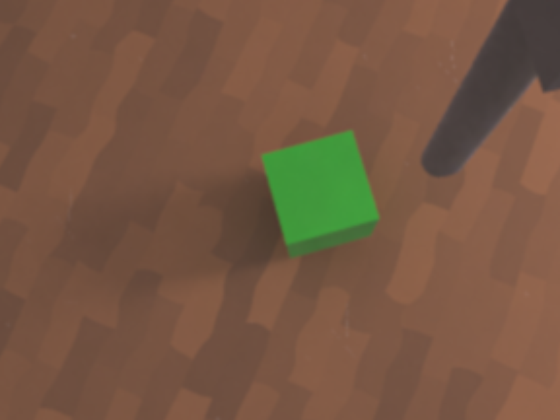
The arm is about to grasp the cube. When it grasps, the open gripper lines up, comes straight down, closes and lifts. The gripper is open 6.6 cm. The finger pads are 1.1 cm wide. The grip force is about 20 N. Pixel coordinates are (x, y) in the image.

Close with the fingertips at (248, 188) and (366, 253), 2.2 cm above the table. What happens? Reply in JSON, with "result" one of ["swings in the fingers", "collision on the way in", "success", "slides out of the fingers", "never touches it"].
{"result": "slides out of the fingers"}
